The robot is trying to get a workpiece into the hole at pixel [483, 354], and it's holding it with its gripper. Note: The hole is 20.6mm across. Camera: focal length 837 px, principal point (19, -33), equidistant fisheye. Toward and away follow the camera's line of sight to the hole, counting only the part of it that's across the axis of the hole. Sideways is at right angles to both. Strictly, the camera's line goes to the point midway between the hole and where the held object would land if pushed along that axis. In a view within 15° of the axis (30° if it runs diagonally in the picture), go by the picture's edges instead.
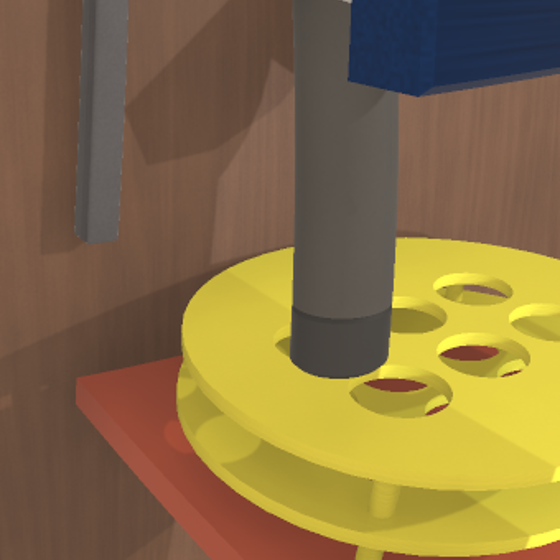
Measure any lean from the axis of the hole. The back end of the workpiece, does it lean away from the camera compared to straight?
Yes
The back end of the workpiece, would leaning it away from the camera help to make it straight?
No
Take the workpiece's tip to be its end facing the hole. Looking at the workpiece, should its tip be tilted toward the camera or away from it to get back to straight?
away
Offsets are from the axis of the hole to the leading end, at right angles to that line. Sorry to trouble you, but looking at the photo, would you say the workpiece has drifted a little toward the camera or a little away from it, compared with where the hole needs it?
toward
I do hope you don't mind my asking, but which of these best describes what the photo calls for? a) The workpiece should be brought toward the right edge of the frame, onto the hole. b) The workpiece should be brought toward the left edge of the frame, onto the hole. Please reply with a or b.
a
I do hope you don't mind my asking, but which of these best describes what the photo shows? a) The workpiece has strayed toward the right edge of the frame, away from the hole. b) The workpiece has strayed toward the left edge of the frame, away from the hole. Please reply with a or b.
b
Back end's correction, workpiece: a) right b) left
a
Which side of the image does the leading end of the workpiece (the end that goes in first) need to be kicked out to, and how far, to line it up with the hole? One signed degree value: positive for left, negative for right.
5°
